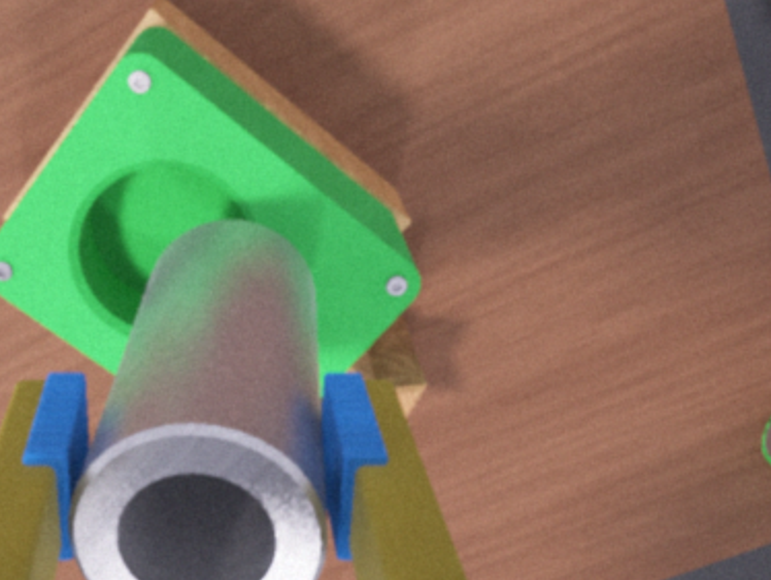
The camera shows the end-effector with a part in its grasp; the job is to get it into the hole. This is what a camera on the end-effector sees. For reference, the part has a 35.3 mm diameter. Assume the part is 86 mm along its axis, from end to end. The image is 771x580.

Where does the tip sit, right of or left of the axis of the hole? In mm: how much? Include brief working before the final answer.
Tip at x=231, y=300, hole at x=164, y=256
Gap along the axis ≈ 12.2 mm
Pushed straight in, it lands at x=232, y=279
Its miss has a component of 69.4 px right
Scale that way ≈ 4.54 px/mm
Offset = 69.4 / 4.54 = 15.3 mm
Answer: right, 15.3 mm
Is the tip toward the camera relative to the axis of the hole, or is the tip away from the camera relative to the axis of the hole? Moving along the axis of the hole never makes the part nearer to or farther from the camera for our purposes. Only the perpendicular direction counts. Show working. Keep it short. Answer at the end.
Tip at x=231, y=300, hole at x=164, y=256
Gap along the axis ≈ 12.2 mm
Pushed straight in, it lands at x=232, y=279
Its miss has a component of 15.0 px away from the camera
Scale that way ≈ 4.3 px/mm
Offset = 15.0 / 4.3 = 3.5 mm
Answer: away
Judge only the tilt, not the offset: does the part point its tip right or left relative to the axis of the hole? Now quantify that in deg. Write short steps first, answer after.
Tip at x=231, y=300
50 mm back along its center line: x=214, y=414
If it were straight, that would be at x=227, y=414
The difference has a component of 12.7 px left
At about 6.01 px/mm, that's 12.7 / 6.01 = 2.1 mm
Its rear end leans asin(2.1 / 50) = 2° that way, so its tip points right
Answer: right, 2 degrees
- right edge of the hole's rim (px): x=252, y=267
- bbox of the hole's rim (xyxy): [77, 169, 253, 337]
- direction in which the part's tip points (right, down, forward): [0.08, -0.46, 0.88]
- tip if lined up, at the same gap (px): x=160, y=276
